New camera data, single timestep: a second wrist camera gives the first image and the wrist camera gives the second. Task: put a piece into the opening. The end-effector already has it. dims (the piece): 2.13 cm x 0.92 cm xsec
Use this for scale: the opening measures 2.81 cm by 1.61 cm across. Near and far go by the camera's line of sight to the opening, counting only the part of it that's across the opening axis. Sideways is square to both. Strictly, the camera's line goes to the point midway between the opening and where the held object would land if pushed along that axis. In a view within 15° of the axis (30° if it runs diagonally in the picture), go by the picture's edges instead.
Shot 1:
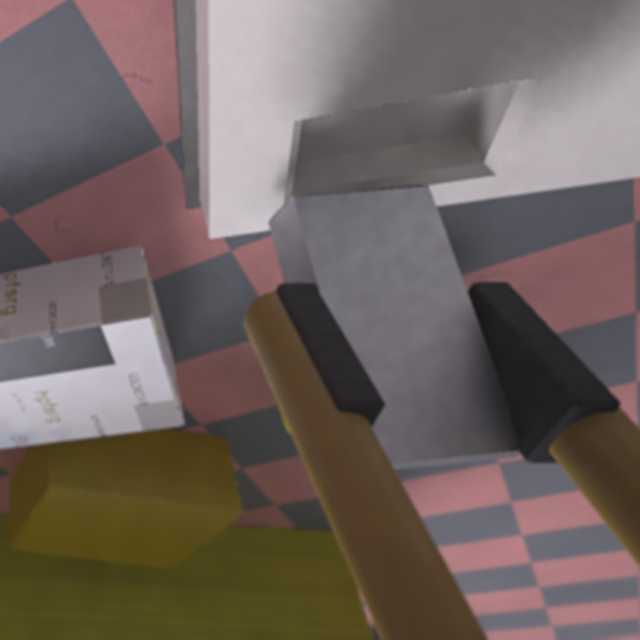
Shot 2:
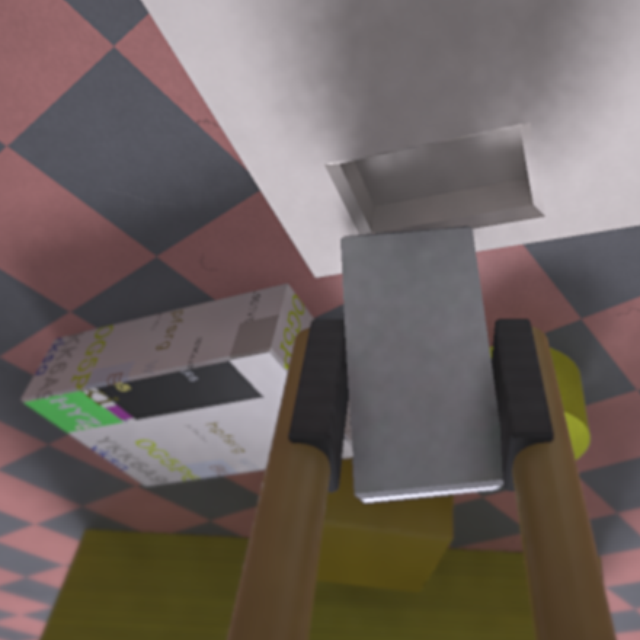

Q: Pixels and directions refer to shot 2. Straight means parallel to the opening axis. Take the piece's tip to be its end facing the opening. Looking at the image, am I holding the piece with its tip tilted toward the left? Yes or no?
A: Yes

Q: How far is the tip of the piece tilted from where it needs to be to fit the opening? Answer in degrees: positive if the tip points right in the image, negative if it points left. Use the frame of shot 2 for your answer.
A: -7°

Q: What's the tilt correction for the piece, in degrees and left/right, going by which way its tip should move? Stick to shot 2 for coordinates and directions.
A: 7° right

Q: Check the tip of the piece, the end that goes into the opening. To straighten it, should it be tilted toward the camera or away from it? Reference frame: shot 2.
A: Away from it

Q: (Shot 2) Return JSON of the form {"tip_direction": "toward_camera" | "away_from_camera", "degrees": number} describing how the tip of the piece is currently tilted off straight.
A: {"tip_direction": "toward_camera", "degrees": 18}

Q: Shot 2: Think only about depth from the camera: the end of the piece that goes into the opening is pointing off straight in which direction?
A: Toward the camera

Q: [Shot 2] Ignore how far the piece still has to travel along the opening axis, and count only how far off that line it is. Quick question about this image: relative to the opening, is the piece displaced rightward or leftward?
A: It's displaced leftward.

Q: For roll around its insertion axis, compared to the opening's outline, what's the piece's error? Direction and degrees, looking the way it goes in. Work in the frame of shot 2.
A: Clockwise 15°

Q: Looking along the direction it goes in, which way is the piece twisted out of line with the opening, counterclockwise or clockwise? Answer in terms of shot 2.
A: It's twisted 15° clockwise out of line.

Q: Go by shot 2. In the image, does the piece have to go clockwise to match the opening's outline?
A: No.

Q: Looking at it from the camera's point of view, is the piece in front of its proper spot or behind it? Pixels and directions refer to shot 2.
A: behind
